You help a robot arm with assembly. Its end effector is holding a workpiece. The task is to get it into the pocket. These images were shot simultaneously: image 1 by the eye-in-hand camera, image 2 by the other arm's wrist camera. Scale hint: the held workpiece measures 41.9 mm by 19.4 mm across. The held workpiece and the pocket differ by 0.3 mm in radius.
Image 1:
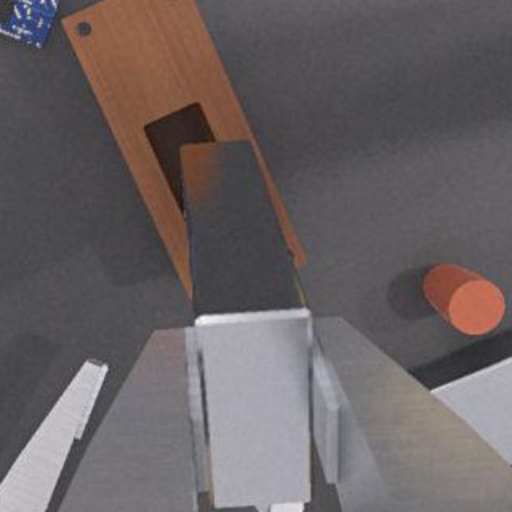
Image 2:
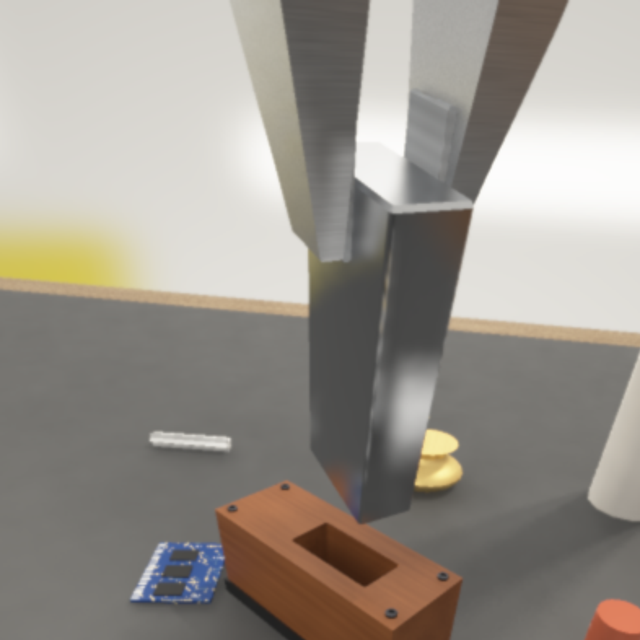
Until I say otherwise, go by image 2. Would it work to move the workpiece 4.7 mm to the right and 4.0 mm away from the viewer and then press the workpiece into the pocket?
No. That move goes the wrong way. Swing the workpiece's rear end 2.5° to the left and 13.5° away from the viewer, pivoting on its tip. Roll it 19.0° anticlockwise, as seen from its rear end. Move the workpiece 4.7 mm to the left and 4.0 mm away from the viewer. Then guide it straight in.

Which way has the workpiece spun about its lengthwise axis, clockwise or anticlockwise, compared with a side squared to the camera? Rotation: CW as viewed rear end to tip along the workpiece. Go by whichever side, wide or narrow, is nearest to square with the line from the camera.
anticlockwise
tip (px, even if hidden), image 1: (219, 211)
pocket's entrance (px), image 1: (196, 173)
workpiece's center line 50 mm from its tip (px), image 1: (238, 309)
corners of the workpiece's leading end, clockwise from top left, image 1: (183, 146), (247, 141), (253, 271), (193, 275)
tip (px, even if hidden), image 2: (357, 479)
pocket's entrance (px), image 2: (343, 552)
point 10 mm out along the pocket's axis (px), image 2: (344, 531)
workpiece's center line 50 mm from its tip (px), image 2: (370, 335)
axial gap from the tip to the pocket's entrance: 34.4 mm
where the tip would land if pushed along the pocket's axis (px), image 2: (355, 558)
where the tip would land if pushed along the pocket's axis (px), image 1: (205, 189)
